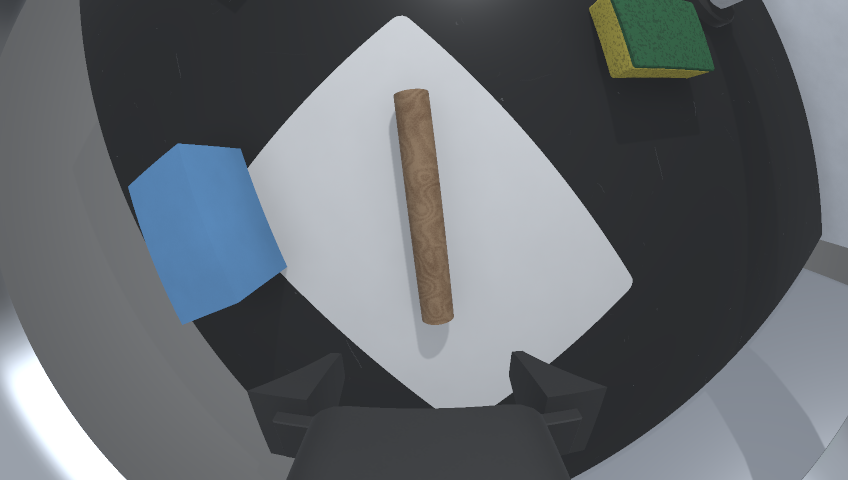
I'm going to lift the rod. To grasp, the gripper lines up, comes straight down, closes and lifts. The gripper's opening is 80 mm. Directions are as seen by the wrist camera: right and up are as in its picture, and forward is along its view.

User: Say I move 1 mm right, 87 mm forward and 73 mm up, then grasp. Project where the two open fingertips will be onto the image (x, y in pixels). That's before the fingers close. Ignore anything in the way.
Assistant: (372, 222) and (482, 221)

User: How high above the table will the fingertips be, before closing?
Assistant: 10 mm

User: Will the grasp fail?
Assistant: No
